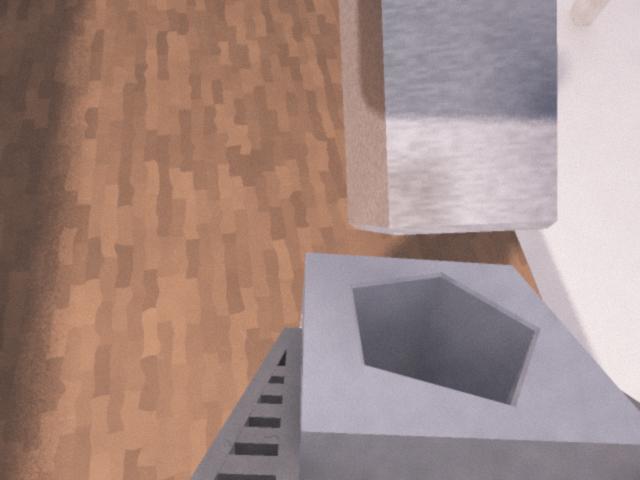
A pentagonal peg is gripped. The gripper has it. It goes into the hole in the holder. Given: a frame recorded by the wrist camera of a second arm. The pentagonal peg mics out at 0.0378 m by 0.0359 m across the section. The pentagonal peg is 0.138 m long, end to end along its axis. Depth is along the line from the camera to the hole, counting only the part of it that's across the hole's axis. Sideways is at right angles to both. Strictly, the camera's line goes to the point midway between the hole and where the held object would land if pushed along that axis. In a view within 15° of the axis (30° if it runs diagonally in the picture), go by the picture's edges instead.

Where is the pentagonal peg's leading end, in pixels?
(449, 226)
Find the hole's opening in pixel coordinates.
(438, 323)
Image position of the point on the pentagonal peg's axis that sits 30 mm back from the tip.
(445, 58)
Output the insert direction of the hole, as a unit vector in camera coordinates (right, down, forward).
[-0.08, 0.89, 0.45]
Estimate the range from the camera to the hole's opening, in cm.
8.6 cm
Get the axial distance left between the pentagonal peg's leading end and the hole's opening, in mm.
20 mm
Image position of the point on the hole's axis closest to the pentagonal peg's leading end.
(463, 233)
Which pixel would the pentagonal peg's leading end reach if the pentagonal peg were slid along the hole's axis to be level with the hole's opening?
(427, 315)
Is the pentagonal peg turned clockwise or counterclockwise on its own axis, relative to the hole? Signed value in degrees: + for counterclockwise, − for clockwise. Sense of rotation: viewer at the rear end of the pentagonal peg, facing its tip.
9.6
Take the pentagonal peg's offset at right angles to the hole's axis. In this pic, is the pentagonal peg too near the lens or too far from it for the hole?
Too far
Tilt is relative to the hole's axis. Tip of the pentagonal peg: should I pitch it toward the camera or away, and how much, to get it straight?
Away, 18.1°
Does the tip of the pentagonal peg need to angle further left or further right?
Further left
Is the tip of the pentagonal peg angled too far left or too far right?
Too far right
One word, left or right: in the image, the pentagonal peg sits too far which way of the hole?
left
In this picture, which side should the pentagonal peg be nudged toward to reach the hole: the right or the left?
It should be nudged toward the right.
